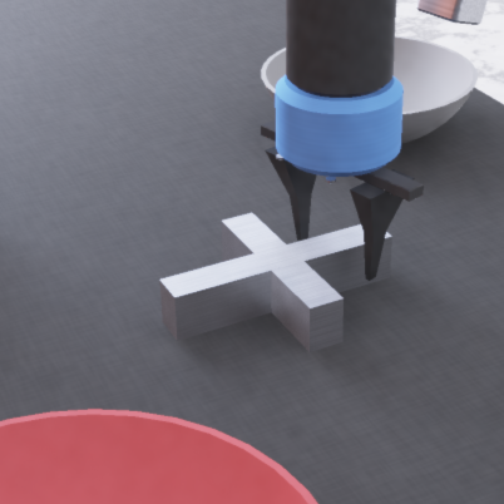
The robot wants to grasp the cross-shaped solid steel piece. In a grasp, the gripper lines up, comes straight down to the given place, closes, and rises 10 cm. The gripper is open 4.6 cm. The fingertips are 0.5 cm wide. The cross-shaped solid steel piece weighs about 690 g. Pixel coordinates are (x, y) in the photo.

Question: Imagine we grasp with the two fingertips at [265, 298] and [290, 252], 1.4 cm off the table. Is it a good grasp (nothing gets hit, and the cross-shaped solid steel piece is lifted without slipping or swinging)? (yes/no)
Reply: yes
